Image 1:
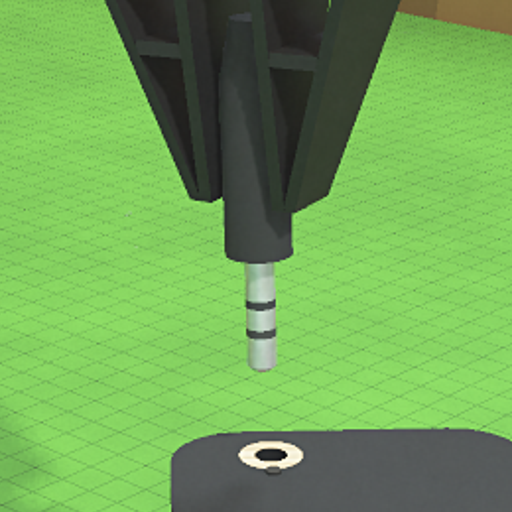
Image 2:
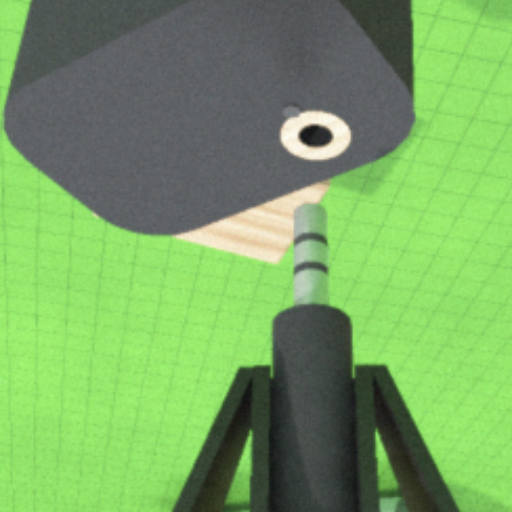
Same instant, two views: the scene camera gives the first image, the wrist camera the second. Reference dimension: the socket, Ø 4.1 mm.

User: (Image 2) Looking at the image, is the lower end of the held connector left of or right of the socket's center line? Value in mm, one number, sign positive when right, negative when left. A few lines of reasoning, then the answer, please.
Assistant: Tip at [310, 209], socket at [315, 135]
Gap along the axis ≈ 12.4 mm
Pushed straight in, it lands at [313, 120]
Its miss has a component of 2.3 px left
Scale that way ≈ 8.98 px/mm
Offset = 2.3 / 8.98 = 0.3 mm
Answer: -0.3
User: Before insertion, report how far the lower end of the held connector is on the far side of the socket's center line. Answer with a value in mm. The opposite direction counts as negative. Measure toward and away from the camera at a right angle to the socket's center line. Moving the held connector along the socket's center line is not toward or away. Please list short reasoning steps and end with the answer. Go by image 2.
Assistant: Image 2: tip at [310, 209], socket at [315, 135]
Image 1: tip at [262, 368], socket at [271, 455]
Let g be the gap along the axis, d the offset away from image 2's camera, and s the offset to the right in image 2
s ≈ -0.3 mm
In image 2 it looks 7.5 mm out along the axis: 0.74 g + 0.67 d = 7.5
In image 1 it looks -1.0 mm across the axis (right is positive): 0.51 d - 0.86 s = -1.0
Solving: g = 12.4 mm, d = -2.5 mm
Answer: -2.5
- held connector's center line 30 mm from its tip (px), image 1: [254, 114]
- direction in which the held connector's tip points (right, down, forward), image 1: [0.01, 0.90, 0.44]
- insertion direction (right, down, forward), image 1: [-0.02, 0.88, 0.48]
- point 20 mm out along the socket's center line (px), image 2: [309, 283]
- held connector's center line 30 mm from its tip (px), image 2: [314, 477]
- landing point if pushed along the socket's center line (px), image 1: [262, 463]
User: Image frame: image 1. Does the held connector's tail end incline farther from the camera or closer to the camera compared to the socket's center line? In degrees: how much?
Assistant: farther, 2 degrees
